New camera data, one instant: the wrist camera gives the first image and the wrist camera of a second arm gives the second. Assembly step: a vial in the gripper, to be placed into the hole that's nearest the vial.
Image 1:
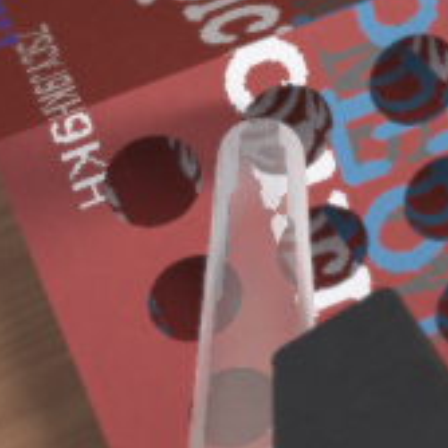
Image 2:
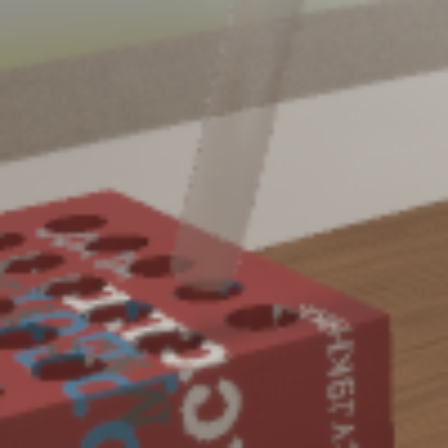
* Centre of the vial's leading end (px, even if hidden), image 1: [261, 157]
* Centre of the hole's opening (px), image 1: [285, 130]
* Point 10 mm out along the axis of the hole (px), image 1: [311, 165]
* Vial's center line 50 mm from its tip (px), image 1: [257, 347]
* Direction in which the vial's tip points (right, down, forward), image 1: [-0.03, -0.30, 0.95]
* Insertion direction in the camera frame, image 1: [-0.29, -0.39, 0.88]
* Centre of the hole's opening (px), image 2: [167, 341]
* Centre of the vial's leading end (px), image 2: [200, 278]
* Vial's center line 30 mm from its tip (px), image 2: [251, 72]
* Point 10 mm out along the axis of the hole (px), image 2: [162, 273]
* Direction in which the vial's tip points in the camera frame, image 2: [-0.25, 0.87, 0.42]
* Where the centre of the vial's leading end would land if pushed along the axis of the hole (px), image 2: [204, 338]
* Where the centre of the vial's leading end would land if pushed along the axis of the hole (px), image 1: [240, 126]
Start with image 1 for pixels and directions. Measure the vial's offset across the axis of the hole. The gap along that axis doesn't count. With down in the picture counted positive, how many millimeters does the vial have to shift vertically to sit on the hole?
1 mm
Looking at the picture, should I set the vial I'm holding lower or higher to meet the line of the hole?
lower
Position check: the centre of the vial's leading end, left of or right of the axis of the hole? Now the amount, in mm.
Left, 5 mm
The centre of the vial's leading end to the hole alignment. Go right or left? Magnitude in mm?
Right, 5 mm
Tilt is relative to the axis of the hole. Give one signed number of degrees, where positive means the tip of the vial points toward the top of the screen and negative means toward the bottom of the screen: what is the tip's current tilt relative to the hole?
-6
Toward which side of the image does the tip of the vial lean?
Right
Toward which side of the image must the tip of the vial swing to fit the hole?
Left
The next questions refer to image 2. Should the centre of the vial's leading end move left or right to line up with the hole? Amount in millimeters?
Left, 5 mm
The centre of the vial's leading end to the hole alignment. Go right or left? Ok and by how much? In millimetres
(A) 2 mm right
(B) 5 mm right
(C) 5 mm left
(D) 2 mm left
C
